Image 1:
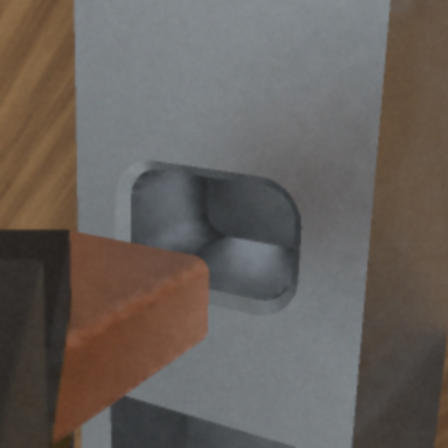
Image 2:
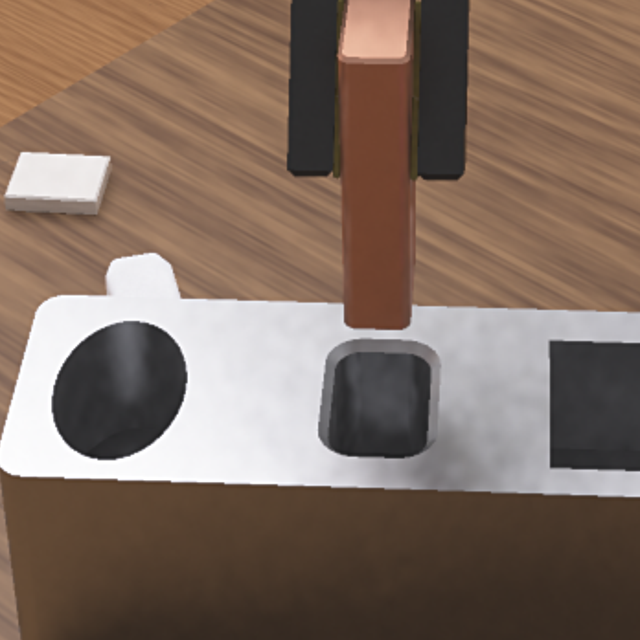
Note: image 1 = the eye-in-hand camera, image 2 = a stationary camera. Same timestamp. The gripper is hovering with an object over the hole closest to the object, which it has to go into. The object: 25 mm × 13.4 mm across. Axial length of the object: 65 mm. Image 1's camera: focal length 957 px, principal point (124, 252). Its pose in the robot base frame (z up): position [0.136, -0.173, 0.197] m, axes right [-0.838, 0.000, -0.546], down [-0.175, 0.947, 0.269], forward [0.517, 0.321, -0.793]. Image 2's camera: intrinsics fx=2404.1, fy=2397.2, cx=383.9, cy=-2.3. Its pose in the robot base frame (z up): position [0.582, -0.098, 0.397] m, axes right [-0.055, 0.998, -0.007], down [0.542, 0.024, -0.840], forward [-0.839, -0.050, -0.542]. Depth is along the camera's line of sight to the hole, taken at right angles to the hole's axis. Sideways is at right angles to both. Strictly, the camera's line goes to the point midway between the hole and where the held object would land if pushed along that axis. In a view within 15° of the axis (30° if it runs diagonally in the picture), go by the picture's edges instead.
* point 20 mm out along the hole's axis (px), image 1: (140, 269)
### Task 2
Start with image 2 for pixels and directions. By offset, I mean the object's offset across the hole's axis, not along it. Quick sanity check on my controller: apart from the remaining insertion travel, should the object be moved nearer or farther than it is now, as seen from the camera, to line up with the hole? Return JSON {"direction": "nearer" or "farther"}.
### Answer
{"direction": "nearer"}
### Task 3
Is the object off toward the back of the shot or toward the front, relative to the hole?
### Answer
Toward the back
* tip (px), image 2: (380, 291)
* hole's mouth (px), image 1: (202, 236)
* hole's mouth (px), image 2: (380, 396)
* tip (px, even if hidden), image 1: (137, 284)
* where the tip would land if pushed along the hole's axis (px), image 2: (381, 387)
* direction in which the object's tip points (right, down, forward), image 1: [0.55, -0.27, 0.79]
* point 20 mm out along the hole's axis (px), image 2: (379, 322)
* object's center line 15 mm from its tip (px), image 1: (78, 316)
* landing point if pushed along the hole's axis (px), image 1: (217, 240)
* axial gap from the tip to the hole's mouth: 25.7 mm
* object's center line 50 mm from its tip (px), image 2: (377, 89)
